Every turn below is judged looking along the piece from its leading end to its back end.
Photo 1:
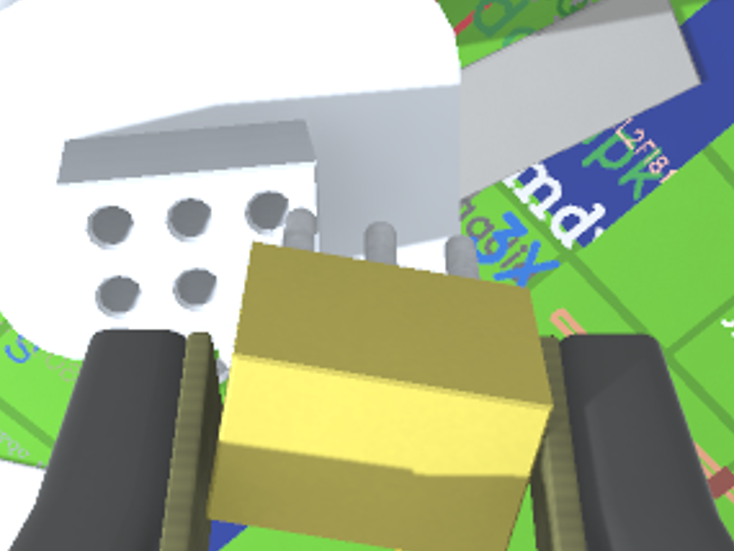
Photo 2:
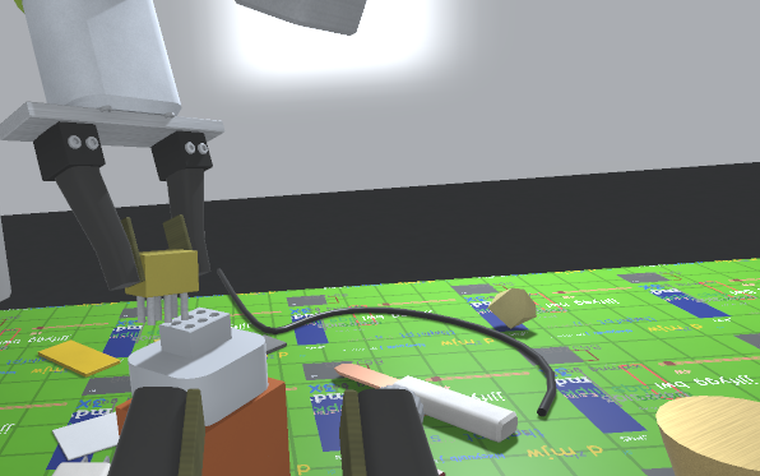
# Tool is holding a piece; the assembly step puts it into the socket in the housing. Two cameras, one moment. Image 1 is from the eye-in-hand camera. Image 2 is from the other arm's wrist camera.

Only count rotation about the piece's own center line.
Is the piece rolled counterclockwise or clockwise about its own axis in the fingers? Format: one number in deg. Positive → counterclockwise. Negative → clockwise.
10.9
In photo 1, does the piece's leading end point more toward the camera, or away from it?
Away
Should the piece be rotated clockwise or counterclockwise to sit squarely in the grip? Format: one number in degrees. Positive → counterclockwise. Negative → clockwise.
-10.9
